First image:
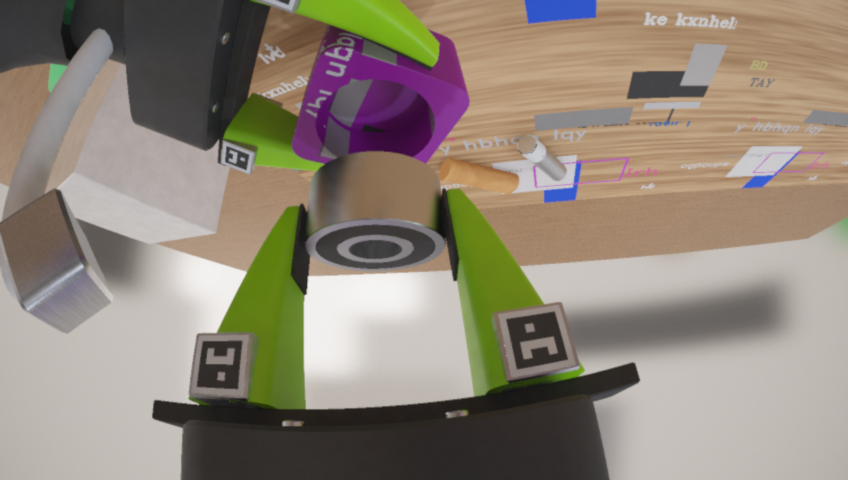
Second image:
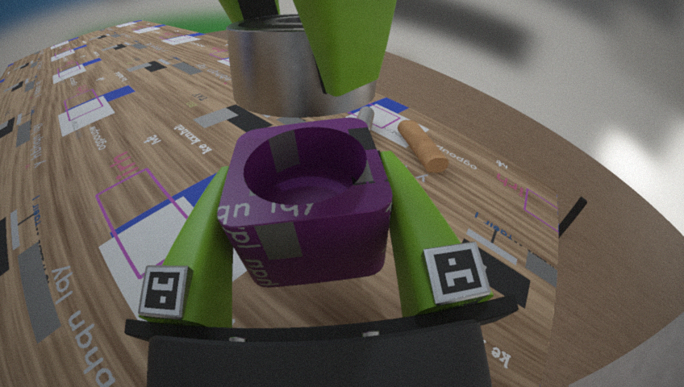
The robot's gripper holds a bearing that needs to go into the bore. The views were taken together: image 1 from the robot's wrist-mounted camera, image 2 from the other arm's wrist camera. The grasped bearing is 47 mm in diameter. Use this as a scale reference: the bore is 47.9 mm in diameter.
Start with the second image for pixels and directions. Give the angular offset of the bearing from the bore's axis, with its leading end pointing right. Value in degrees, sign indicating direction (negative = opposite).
-6

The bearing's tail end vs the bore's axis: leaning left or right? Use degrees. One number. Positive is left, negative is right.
-6

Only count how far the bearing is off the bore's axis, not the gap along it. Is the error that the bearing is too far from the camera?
Yes

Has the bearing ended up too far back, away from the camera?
Yes

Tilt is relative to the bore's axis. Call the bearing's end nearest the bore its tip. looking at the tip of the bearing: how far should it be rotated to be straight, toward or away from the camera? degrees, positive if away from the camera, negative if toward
+2°

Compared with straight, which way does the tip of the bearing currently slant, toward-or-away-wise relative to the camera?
Toward the camera
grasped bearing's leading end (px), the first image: [375, 190]
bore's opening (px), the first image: [375, 127]
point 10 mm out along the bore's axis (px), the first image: [374, 145]
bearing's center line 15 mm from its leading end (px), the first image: [375, 228]
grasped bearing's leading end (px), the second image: [304, 87]
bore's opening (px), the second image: [303, 159]
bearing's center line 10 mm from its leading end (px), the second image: [304, 58]
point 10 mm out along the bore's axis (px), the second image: [300, 137]
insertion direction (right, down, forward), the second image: [0.05, 0.71, 0.70]
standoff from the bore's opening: 28.5 mm
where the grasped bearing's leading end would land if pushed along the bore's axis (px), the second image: [313, 155]
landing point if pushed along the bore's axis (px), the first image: [376, 135]

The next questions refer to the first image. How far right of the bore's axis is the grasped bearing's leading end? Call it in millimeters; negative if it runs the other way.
0.5
